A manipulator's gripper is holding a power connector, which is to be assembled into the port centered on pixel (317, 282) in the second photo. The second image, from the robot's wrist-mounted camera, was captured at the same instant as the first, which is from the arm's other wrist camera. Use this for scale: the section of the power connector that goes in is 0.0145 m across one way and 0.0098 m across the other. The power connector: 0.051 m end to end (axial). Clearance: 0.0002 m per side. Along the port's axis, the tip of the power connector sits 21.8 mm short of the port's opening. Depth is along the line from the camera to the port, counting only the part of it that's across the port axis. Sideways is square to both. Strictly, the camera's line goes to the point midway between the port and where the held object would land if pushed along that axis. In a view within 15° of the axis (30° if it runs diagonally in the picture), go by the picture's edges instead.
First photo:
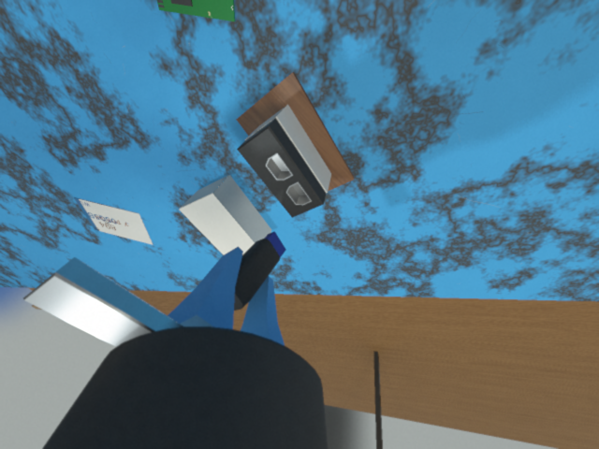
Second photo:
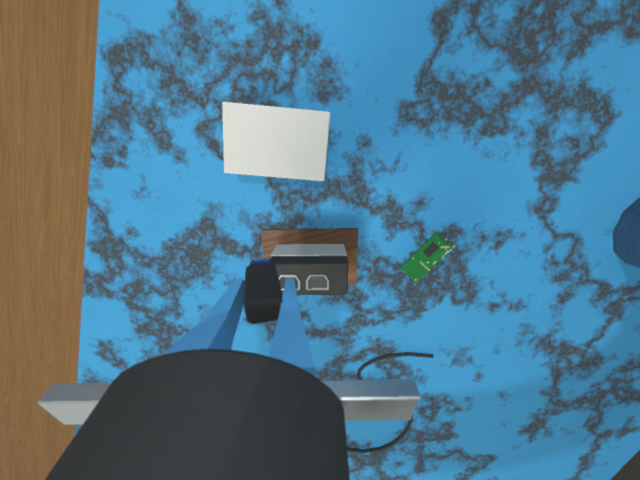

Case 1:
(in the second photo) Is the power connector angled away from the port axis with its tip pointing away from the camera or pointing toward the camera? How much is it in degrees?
away, 4°
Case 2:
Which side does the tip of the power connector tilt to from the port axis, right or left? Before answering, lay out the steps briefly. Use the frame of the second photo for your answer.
Tip at [260, 266]
50 mm back along its center line: [264, 309]
If it were straight, that would be at [234, 311]
The difference has a component of 28.6 px right
At about 2.35 px/mm, that's 28.6 / 2.35 = 12.2 mm
Its rear end leans asin(12.2 / 50) = 14° that way, so its tip points left
Final answer: left
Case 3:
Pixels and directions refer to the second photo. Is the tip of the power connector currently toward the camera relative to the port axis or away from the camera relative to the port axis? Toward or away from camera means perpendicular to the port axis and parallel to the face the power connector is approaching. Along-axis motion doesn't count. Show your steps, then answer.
The second photo: tip at [260, 266], port at [317, 282]
The first photo: tip at [275, 242], port at [278, 168]
Let g be the gap along the axis, d the offset away from the second photo's camera, and s the offset to the right in the second photo
s ≈ -39.6 mm
In the second photo it looks -9.8 mm out along the axis: 0.45 g + 0.87 d + 0.22 s = -9.8
In the first photo it looks 41.1 mm out along the axis: 0.53 g - 0.66 d - 0.53 s = 41.1
Solving: g = 22.1 mm, d = -12.7 mm
Final answer: toward
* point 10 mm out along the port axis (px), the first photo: [273, 176]
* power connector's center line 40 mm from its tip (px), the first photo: [241, 282]
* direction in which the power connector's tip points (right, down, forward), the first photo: [0.34, -0.44, 0.83]
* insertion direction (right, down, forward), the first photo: [0.21, -0.64, 0.74]
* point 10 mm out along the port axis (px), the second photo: [317, 288]
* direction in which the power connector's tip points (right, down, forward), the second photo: [-0.26, -0.28, 0.92]
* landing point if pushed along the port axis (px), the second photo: [267, 254]
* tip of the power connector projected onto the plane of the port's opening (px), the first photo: [283, 221]
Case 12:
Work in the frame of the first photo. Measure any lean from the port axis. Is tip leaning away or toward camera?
away
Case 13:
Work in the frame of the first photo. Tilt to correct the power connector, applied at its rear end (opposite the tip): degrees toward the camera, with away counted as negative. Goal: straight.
-8°
